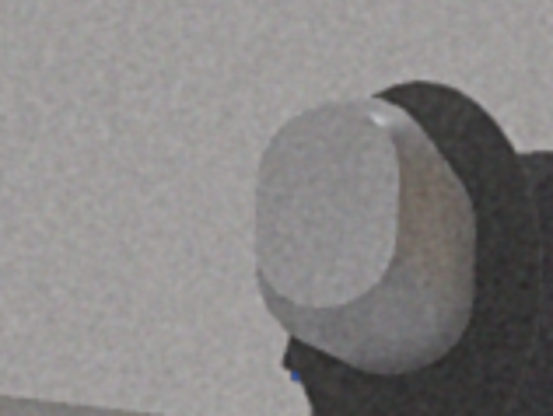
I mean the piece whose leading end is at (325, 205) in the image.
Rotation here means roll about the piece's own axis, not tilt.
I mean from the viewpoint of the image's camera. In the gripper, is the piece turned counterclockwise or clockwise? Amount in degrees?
11° counterclockwise
